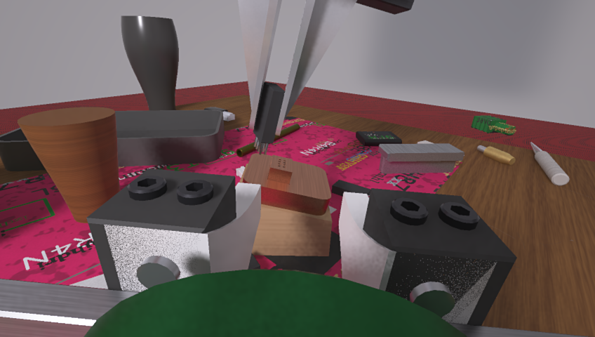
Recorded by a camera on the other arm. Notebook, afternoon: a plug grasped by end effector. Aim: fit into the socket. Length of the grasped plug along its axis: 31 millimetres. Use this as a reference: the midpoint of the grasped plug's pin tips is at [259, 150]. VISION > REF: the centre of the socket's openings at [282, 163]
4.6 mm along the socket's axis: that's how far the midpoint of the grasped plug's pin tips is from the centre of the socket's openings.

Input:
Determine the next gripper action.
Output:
Tilt the plug's tail end 4 degrees away from the camera, pivoting on its tip. Roll it 28 degrees clockwise, as seen from its tail end. Shift the plug 12 mm right and 2 mm away from the camera. Then slide it straight in.
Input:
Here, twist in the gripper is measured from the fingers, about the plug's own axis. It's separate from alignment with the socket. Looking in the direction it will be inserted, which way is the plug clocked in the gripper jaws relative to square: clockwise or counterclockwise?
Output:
Counterclockwise
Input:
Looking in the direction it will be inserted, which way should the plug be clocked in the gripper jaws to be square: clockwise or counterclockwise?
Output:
Clockwise
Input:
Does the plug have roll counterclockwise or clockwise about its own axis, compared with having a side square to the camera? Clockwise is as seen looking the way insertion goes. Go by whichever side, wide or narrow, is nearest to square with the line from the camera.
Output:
Counterclockwise
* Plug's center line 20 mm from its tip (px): [269, 111]
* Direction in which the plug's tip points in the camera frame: [-0.27, 0.85, 0.45]
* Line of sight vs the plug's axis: 64 degrees
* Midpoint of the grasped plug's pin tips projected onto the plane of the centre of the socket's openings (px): [257, 158]
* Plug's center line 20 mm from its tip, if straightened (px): [268, 110]
